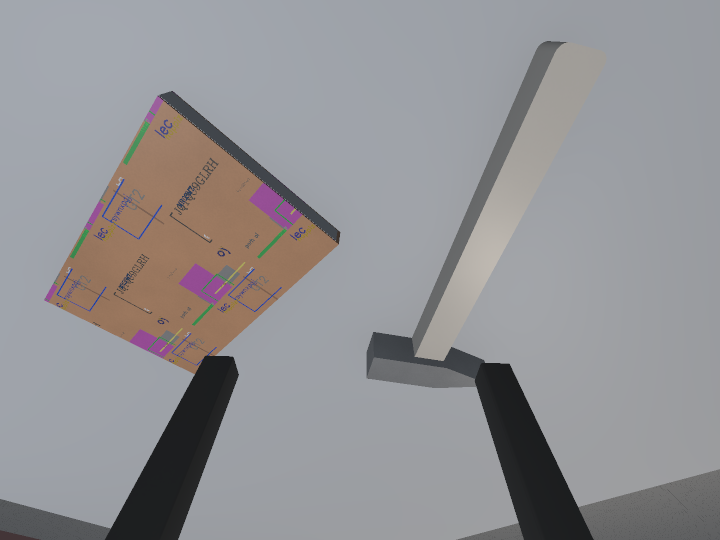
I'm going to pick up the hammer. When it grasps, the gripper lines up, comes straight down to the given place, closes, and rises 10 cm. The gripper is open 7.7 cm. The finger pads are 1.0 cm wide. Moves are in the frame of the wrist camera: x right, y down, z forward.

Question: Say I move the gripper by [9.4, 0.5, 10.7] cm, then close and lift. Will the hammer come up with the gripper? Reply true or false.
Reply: false
